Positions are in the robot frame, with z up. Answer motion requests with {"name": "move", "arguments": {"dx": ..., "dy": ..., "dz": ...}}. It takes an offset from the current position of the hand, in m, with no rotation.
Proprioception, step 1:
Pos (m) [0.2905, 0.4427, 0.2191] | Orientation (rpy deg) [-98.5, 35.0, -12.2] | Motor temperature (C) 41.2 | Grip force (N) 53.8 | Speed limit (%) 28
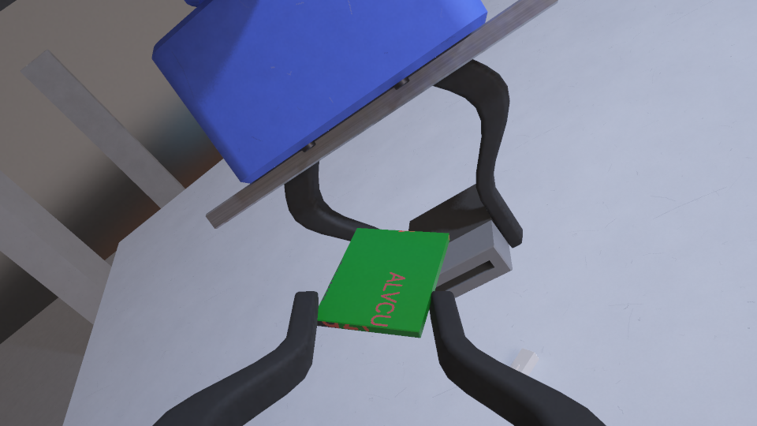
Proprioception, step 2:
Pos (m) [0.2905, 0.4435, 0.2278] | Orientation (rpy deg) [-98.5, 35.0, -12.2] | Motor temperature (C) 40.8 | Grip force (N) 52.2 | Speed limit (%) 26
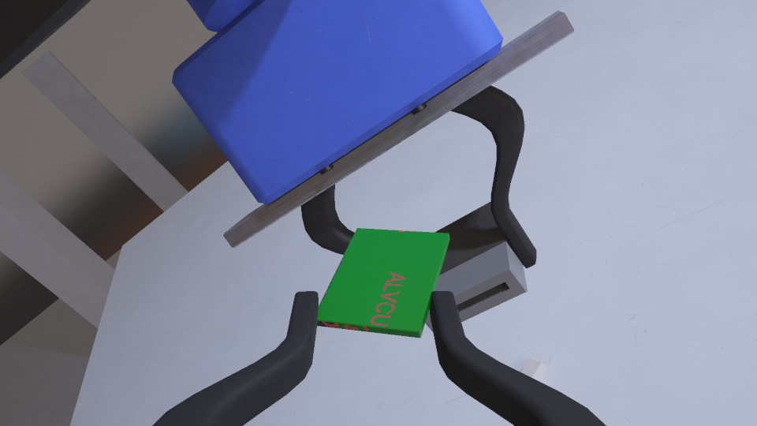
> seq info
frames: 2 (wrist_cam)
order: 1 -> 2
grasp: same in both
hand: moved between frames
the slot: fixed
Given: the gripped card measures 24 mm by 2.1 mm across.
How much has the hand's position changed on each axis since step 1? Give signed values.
[0.0000, 0.0008, 0.0087]
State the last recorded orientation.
[-98.5, 35.0, -12.2]
